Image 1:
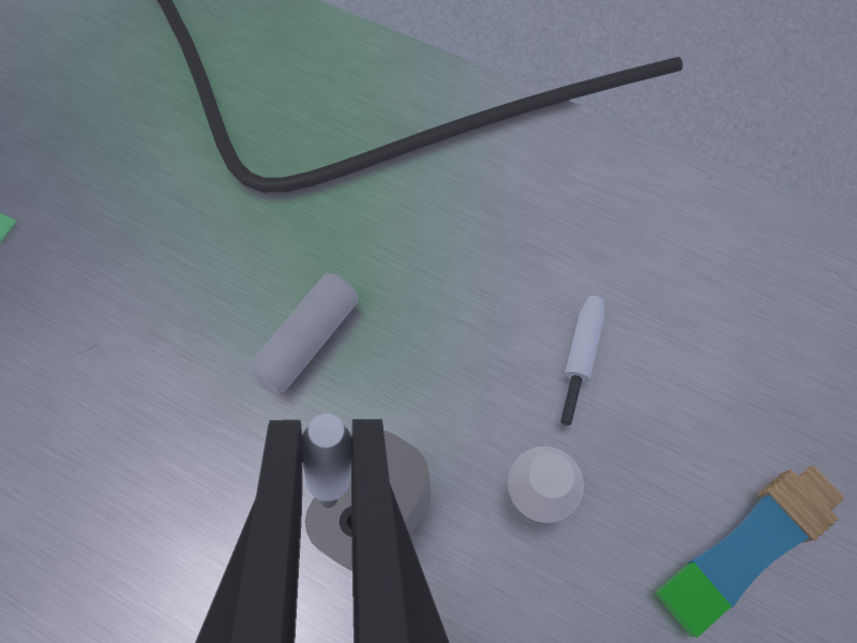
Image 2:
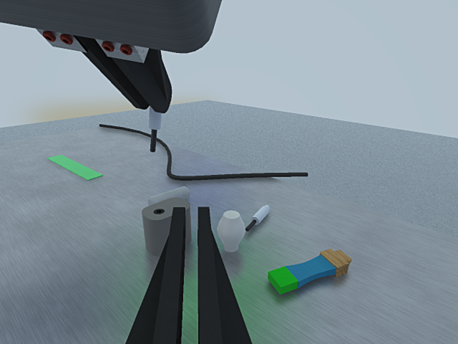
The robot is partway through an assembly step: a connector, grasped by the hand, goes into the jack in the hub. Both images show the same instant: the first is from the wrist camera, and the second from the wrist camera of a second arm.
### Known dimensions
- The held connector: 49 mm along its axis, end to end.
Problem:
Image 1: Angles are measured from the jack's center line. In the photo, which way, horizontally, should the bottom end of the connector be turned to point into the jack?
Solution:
Right

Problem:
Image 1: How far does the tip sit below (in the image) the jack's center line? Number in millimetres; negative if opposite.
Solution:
2.1

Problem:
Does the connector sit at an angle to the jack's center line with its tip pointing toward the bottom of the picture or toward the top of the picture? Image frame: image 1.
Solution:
Down

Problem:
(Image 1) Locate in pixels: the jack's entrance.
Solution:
[354, 521]

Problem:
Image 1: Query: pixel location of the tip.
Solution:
[328, 499]

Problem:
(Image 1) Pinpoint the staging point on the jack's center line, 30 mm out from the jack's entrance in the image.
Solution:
[341, 505]

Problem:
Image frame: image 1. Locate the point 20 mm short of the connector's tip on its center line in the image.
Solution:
[327, 476]

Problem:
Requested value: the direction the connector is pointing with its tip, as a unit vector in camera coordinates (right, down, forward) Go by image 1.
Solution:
[-0.11, 0.44, 0.89]

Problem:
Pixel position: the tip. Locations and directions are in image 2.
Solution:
[152, 151]

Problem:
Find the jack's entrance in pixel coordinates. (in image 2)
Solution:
[159, 211]

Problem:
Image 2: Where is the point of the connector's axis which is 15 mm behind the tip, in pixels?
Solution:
[154, 132]

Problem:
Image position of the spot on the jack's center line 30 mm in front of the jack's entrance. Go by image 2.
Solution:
[156, 178]

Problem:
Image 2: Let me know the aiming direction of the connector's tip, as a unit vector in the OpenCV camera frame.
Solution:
[-0.16, 0.93, 0.34]

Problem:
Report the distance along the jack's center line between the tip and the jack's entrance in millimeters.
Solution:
52.4 mm

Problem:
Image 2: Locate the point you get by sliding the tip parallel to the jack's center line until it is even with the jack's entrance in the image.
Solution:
[158, 212]

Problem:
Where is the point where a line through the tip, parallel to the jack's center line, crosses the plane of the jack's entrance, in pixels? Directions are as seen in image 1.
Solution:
[355, 528]

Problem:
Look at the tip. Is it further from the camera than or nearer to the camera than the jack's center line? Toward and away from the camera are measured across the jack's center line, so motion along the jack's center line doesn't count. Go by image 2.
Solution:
Nearer

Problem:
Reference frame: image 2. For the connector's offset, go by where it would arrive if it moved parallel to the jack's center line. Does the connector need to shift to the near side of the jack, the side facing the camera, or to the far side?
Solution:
far
